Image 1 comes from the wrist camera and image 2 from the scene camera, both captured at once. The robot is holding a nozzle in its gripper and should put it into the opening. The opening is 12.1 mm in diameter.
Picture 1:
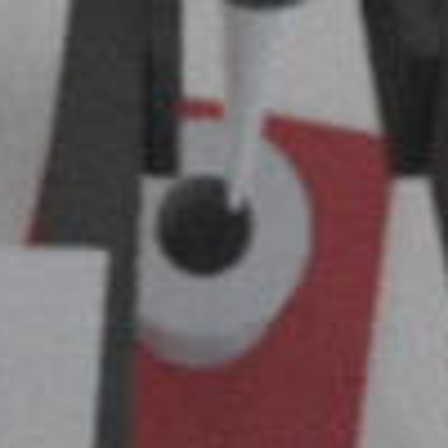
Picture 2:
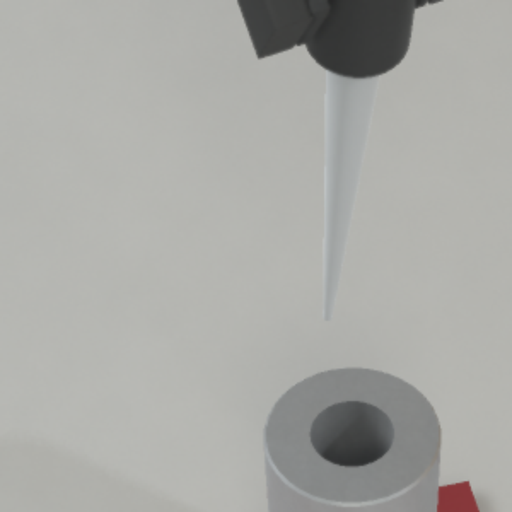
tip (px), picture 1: (234, 203)
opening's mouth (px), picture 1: (204, 225)
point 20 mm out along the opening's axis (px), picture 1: (207, 195)
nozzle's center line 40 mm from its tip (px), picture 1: (253, 23)
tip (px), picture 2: (327, 316)
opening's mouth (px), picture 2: (352, 433)
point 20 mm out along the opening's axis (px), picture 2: (351, 337)
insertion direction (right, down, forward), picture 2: [0.03, 0.53, 0.85]
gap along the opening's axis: 24 mm
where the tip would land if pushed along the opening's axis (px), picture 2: (330, 432)
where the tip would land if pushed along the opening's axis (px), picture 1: (227, 237)
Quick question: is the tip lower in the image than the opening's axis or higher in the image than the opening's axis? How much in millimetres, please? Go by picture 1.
lower, 1 mm
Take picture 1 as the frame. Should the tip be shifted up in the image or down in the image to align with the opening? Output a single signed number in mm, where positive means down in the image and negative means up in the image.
-1
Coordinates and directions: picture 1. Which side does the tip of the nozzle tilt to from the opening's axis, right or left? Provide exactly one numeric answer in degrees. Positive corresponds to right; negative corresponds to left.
0
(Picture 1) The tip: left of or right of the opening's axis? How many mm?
right, 3 mm
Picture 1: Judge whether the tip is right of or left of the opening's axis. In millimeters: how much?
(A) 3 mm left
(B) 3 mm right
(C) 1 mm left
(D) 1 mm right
B
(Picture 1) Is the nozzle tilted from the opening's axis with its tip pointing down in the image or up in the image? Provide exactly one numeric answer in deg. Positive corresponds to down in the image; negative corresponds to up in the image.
11
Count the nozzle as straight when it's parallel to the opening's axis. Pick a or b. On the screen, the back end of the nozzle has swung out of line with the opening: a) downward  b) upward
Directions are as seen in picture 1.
b
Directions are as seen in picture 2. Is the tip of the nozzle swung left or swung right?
It's swung left.
